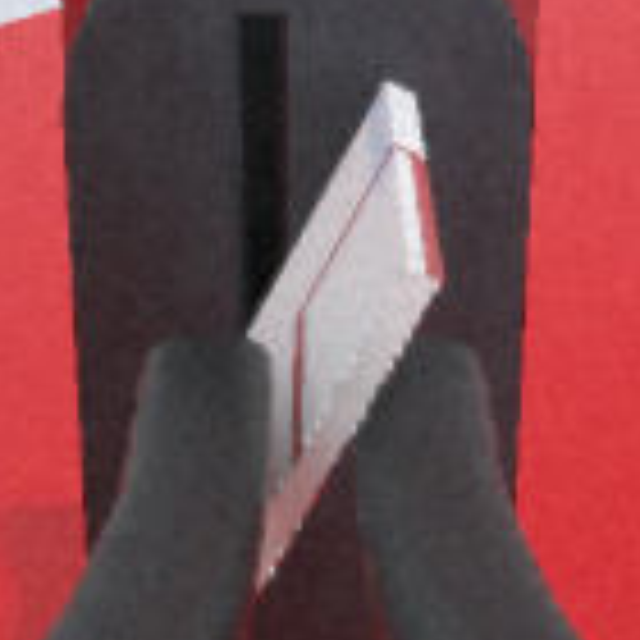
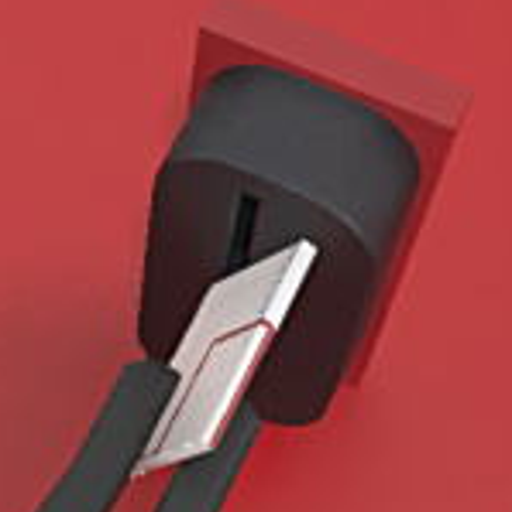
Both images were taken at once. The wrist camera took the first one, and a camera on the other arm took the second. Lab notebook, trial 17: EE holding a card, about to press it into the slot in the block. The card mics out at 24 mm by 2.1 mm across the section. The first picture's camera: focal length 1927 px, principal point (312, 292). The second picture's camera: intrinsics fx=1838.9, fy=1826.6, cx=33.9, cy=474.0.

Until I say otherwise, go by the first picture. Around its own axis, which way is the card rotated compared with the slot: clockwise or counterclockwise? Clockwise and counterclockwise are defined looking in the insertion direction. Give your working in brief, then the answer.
Across its leading end, its midline runs from (304, 229) to (331, 242)
Matched to the slot, that would run from (302, 236) to (333, 236)
So it's rolled about 27° clockwise
=> clockwise

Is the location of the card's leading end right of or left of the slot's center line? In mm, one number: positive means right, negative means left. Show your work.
Leading end at (317, 236), slot at (261, 194)
Gap along the axis ≈ 0.2 mm
Pushed straight in, it lands at (317, 235)
Its miss has a component of 57.9 px right
Scale that way ≈ 14.58 px/mm
Offset = 57.9 / 14.58 = 4.0 mm
=> 4.0

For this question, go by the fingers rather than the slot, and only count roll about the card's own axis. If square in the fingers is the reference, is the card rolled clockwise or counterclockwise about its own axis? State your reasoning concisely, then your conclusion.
Across its leading end, its midline runs from (304, 229) to (331, 242)
Square in the fingers, that would run from (302, 236) to (333, 236)
So it's rolled about 27° clockwise
=> clockwise

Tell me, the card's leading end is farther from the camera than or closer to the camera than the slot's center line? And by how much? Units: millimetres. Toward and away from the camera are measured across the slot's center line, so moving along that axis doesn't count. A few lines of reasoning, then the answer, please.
The first picture: leading end at (317, 236), slot at (261, 194)
The second picture: leading end at (262, 267), slot at (239, 244)
Let g be the gap along the axis, d the offset away from the first picture's camera, and s the offset to the right in the first picture
s ≈ 4.0 mm
In the first picture it looks 2.6 mm out along the axis: 0.35 g + 0.94 d - 0.04 s = 2.6
In the second picture it looks 1.3 mm out along the axis: 0.87 g + 0.49 d - 0.05 s = 1.3
Solving: g = 0.1 mm, d = 2.9 mm
=> 2.9 mm farther

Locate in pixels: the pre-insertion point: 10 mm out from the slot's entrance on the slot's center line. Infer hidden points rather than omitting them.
(257, 249)

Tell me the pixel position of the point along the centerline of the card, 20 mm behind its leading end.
(318, 359)

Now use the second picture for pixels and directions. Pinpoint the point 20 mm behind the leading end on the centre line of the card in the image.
(200, 386)

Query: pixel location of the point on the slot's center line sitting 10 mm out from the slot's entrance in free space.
(208, 303)

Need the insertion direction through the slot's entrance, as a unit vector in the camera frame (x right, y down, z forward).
[0.45, -0.82, 0.35]

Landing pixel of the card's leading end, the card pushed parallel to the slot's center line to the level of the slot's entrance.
(262, 266)
